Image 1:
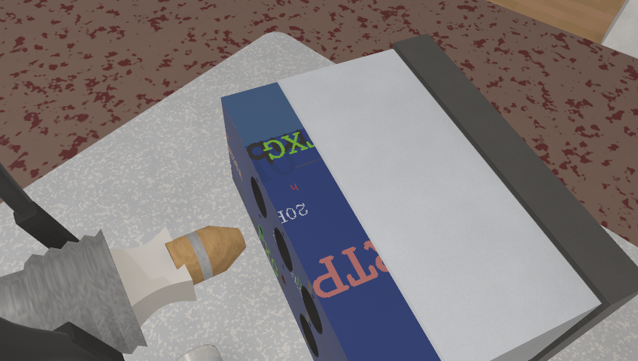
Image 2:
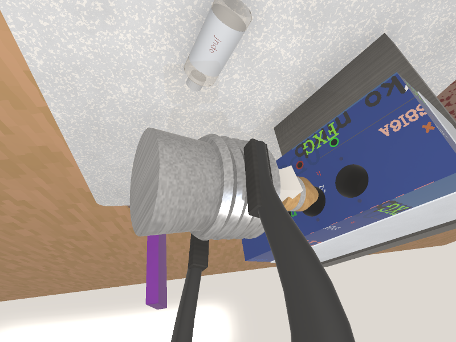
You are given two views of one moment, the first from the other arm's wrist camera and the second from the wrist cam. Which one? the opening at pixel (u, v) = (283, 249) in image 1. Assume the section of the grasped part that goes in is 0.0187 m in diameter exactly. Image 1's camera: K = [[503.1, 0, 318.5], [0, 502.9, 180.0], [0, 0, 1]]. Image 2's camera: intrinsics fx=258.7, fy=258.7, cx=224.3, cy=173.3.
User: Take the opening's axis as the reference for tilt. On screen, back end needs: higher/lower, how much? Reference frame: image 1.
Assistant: Higher, 3°

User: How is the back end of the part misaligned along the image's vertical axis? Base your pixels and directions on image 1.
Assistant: Tilted down

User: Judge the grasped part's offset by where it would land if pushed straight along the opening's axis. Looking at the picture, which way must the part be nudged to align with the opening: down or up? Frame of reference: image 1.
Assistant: Down

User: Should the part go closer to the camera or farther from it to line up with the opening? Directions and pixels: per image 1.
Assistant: Closer

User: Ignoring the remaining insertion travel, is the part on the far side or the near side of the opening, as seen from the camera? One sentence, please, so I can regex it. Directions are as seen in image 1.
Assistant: It is on the far side.

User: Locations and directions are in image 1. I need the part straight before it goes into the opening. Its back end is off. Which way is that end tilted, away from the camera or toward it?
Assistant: Toward the camera.
